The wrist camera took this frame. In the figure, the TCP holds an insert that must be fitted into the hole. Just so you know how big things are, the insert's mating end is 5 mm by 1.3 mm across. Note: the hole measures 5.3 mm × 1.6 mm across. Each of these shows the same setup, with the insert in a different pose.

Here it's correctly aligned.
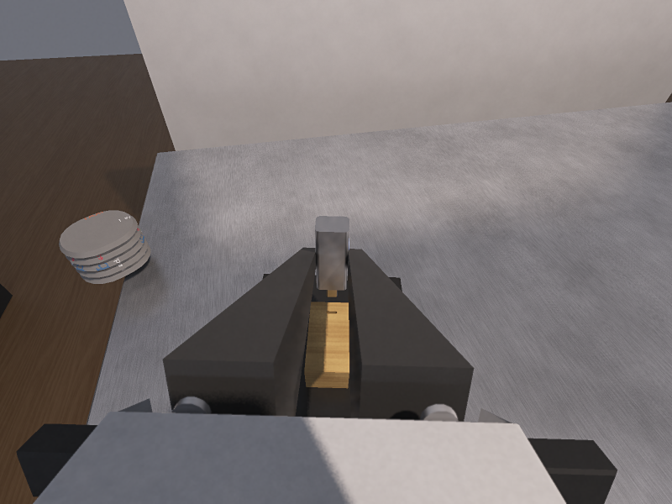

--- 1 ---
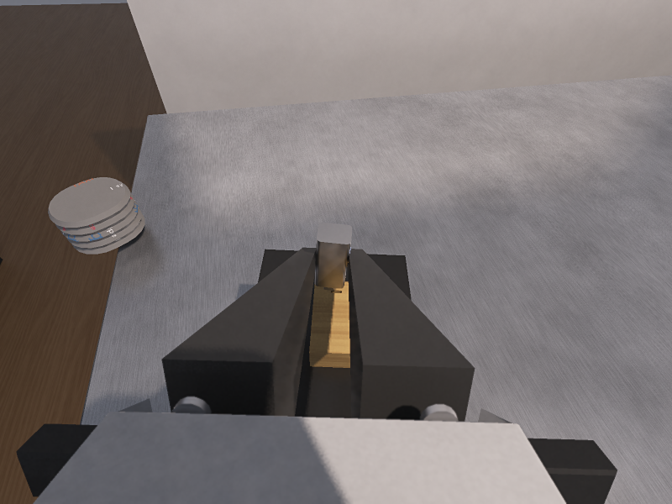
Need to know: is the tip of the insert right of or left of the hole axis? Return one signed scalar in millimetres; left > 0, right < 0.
3.7

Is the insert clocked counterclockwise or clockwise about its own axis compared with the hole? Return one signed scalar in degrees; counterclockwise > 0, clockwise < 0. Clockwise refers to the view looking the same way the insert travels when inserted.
-3

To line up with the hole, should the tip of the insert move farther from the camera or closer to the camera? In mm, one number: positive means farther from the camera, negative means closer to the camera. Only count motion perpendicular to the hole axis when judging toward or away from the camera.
0.0

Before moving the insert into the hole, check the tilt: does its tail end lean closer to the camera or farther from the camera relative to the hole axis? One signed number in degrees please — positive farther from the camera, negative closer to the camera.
-6

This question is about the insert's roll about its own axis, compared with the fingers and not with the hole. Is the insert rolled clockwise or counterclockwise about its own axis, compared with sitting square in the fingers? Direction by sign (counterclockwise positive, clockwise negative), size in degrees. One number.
-3

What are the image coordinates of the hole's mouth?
(336, 291)

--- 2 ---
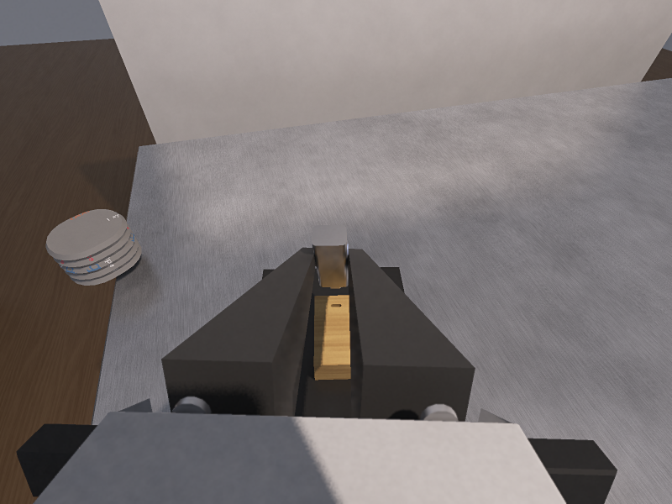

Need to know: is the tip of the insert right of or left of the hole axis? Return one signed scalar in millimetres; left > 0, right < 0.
0.6

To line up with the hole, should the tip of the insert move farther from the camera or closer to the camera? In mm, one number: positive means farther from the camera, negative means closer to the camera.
-2.3

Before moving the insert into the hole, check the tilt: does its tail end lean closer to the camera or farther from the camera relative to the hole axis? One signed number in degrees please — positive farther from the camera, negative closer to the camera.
-11

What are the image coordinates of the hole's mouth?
(336, 305)

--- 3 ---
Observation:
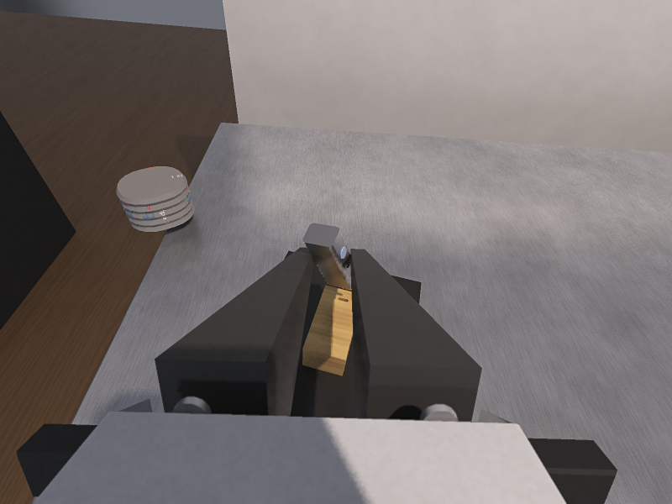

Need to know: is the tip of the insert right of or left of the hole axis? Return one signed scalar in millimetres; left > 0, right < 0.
-1.2

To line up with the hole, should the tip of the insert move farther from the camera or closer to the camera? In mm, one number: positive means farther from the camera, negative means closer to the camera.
0.1

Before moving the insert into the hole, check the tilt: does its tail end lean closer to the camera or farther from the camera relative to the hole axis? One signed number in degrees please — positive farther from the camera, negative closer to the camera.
-13

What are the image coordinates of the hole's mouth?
(342, 299)

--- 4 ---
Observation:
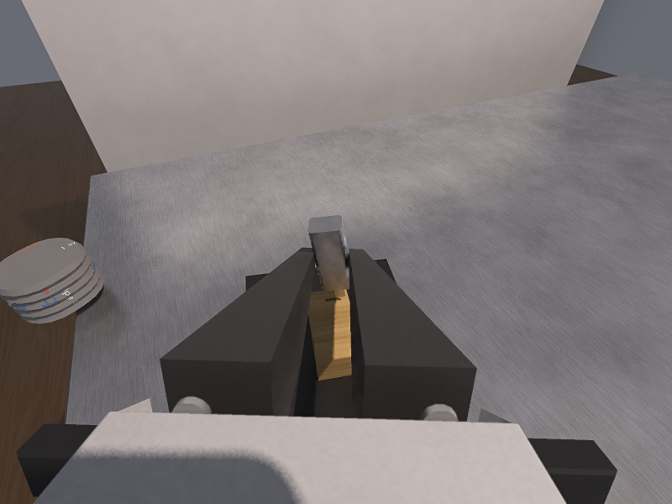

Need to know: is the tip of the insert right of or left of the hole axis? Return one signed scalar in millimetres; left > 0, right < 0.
-4.3

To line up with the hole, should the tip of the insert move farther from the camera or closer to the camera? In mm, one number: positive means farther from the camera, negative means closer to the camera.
0.5

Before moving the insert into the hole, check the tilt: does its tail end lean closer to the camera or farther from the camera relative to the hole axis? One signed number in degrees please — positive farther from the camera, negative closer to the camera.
-1

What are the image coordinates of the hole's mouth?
(330, 299)

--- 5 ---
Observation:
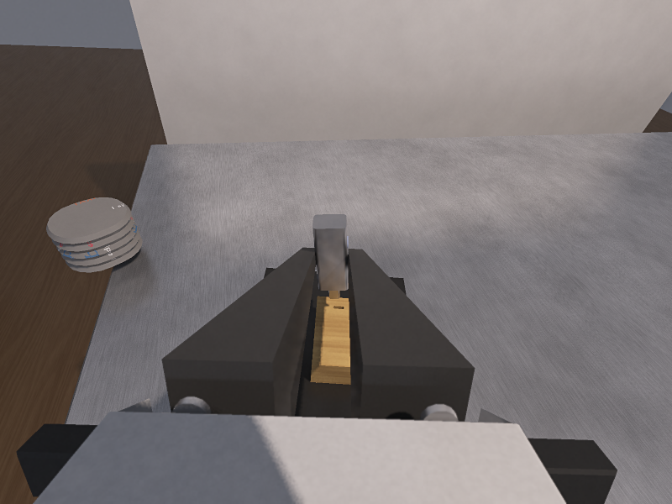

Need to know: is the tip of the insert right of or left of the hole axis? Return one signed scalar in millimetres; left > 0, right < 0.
2.6

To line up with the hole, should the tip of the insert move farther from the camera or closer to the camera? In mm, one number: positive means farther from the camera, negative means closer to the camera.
2.4

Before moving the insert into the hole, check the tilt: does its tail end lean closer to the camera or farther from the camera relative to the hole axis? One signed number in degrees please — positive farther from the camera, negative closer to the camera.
1

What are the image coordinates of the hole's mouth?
(338, 307)

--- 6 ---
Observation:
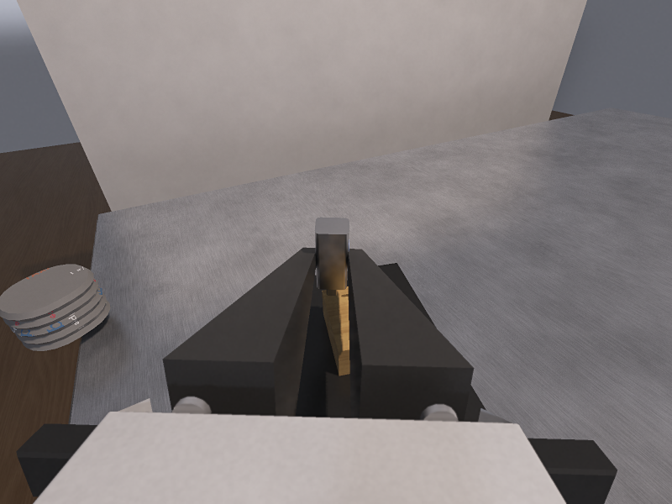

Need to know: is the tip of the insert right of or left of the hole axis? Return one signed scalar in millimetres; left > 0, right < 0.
6.9

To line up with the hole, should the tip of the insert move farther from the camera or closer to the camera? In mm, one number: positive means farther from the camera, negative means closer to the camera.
-0.1

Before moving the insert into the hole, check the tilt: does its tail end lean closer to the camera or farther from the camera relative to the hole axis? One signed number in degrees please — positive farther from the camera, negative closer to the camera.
-12

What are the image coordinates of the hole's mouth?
(346, 295)

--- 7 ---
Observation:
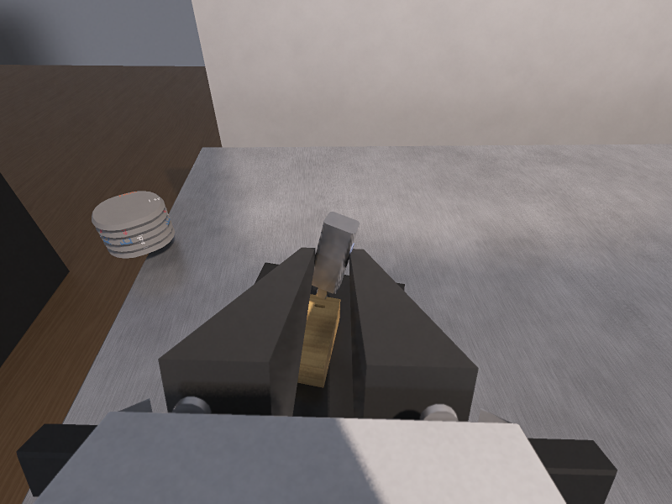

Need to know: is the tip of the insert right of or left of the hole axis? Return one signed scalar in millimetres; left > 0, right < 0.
-0.5

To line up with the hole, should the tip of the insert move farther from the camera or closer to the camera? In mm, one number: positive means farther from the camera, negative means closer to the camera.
-1.4

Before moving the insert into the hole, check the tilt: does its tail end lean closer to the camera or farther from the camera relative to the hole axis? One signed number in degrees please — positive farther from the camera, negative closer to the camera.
0

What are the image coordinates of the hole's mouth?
(320, 306)
